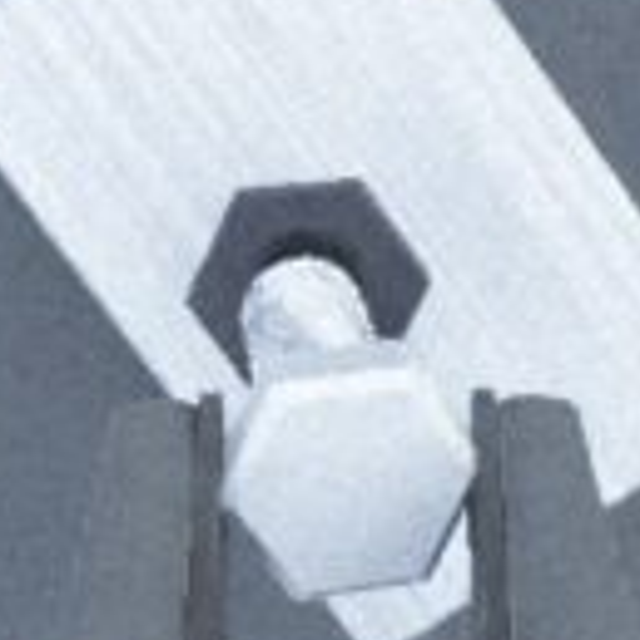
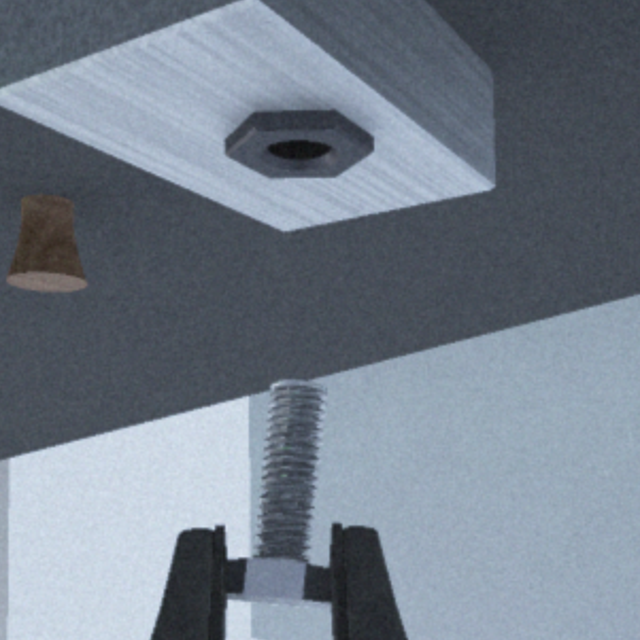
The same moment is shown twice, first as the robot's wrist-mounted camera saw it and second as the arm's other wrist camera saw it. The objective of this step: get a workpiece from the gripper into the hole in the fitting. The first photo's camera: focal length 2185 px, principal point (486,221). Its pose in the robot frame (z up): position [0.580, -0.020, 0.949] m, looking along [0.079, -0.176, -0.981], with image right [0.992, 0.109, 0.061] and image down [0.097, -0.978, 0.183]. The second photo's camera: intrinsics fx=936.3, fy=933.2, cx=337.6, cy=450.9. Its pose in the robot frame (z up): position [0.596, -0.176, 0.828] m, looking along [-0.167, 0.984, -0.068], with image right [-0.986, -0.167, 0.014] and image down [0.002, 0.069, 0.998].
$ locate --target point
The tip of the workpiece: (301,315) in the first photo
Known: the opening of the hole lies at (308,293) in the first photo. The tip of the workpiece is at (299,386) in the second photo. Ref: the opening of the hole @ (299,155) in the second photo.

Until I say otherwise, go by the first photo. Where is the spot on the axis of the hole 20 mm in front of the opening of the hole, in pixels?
(303,354)
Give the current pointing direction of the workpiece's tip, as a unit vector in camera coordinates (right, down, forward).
[-0.17, -0.28, 0.94]
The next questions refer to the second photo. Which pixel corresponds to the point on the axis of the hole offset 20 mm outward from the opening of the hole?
(300,306)
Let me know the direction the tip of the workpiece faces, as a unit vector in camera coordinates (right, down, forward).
[0.10, -0.98, 0.17]
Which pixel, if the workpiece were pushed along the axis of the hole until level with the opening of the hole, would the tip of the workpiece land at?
(297,170)
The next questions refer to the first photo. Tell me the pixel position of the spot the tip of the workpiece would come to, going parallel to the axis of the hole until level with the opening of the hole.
(310,229)
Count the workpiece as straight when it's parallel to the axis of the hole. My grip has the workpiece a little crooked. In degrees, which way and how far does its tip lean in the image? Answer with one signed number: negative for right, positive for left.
7°
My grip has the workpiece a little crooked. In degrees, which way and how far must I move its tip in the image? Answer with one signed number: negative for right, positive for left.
-7°
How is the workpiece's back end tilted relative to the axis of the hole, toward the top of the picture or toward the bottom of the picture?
down
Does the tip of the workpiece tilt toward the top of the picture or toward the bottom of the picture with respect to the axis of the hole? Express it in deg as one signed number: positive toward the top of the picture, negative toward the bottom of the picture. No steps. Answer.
6
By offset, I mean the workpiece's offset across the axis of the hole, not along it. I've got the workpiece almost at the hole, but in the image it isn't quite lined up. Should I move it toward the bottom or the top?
bottom
